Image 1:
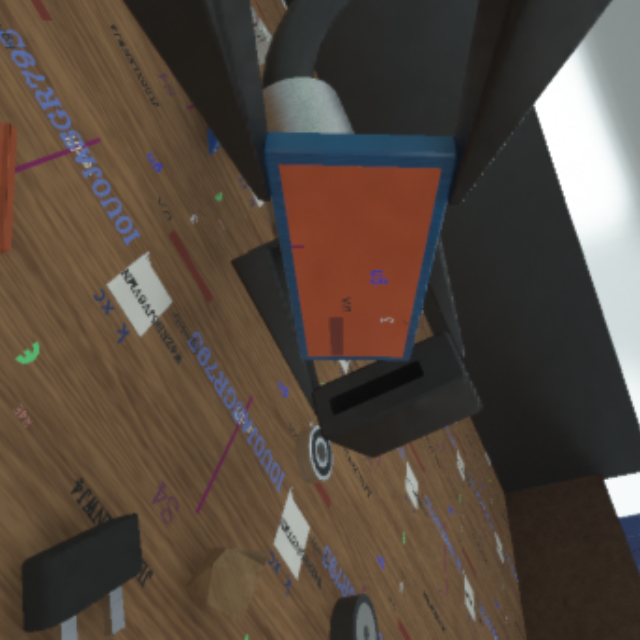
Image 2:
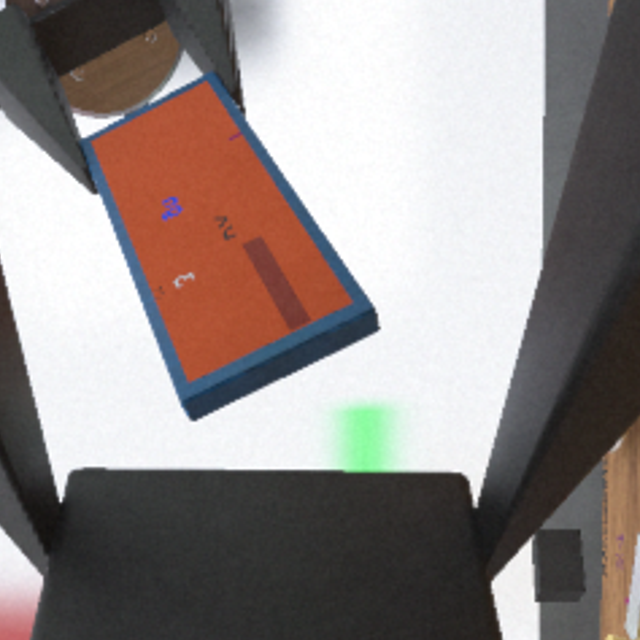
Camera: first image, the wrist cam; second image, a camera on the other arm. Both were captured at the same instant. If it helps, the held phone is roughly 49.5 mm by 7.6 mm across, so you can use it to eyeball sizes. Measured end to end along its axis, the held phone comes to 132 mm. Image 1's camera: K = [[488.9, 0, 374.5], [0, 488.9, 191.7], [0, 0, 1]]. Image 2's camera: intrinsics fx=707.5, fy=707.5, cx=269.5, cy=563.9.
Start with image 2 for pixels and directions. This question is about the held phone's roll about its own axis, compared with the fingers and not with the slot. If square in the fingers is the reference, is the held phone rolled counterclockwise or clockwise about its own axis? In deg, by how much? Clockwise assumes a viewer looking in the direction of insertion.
0.0°
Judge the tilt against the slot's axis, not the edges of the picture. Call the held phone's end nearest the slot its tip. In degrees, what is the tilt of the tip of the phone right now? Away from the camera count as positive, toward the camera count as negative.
+1.8°
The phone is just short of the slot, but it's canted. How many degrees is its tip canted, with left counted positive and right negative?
-19.1°
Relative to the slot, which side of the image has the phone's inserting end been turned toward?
Right
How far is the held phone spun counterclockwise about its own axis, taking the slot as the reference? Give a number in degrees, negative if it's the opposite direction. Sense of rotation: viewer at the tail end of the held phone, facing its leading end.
-18.0
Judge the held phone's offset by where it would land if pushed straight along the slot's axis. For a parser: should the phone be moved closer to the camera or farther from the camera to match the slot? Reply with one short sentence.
It should be moved farther from the camera.
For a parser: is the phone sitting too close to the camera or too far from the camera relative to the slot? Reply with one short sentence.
It is too close to the camera.
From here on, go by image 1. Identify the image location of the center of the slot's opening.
(376, 387)
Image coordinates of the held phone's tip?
(355, 352)
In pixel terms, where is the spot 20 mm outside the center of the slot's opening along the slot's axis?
(364, 378)
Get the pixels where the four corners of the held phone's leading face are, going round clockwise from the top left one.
(303, 345), (407, 346), (408, 359), (302, 358)
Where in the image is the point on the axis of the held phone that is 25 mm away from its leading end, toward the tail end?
(356, 328)
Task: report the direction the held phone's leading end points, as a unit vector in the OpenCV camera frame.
[-0.04, 0.66, 0.75]
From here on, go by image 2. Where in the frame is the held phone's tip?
(281, 368)
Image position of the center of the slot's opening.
(294, 507)
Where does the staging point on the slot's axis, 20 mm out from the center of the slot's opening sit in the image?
(293, 439)
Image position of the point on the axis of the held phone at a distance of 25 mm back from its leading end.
(248, 305)
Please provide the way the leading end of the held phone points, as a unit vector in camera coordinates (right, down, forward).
[0.32, 0.78, -0.53]
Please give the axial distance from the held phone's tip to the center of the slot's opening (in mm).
35.9
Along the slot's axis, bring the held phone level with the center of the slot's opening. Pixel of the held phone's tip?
(282, 484)
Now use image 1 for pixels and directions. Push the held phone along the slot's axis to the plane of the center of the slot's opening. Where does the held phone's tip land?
(376, 372)
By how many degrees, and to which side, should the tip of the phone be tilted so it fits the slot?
17.7° to the right
